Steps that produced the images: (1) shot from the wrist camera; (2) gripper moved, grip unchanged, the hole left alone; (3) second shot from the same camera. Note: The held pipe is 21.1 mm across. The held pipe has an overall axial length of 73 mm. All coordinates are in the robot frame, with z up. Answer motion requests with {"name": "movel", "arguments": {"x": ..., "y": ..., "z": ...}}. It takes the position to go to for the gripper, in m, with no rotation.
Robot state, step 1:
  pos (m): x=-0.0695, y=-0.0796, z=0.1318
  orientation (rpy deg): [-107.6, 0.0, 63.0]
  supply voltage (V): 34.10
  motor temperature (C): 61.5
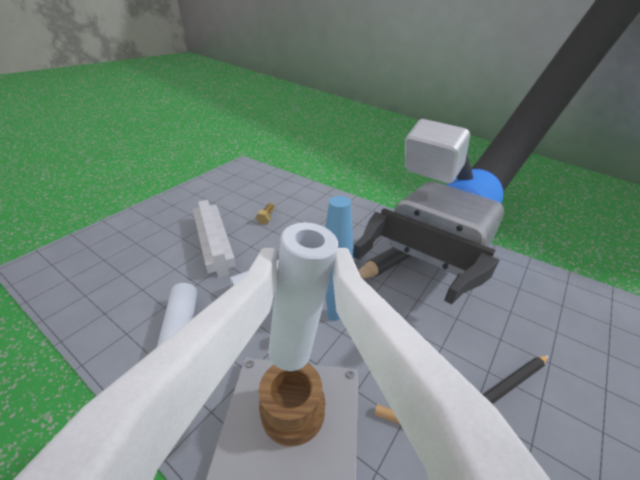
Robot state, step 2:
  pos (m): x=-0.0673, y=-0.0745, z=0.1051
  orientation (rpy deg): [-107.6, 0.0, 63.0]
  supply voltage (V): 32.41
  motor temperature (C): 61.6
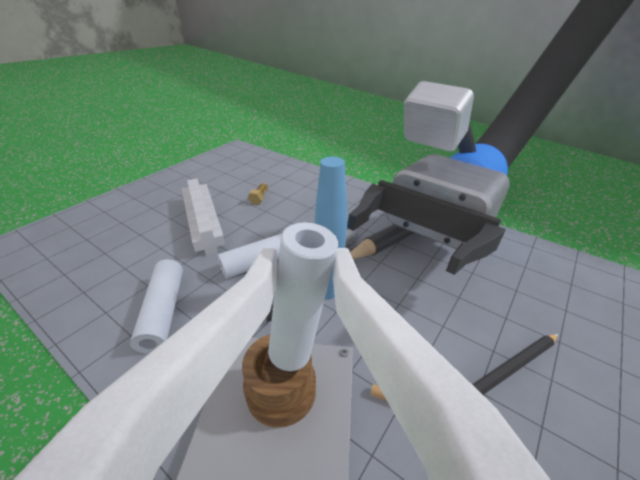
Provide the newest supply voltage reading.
32.41 V

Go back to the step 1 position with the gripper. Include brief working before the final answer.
Now at x=-0.0673, y=-0.0745, z=0.1051
Move by x=-0.0022, y=-0.0051, z=0.0267
x: -0.0673 - 0.0022 = -0.0695
y: -0.0745 - 0.0051 = -0.0796
z: 0.1051 + 0.0267 = 0.1318
=> {"name": "movel", "arguments": {"x": -0.0695, "y": -0.0796, "z": 0.1318}}
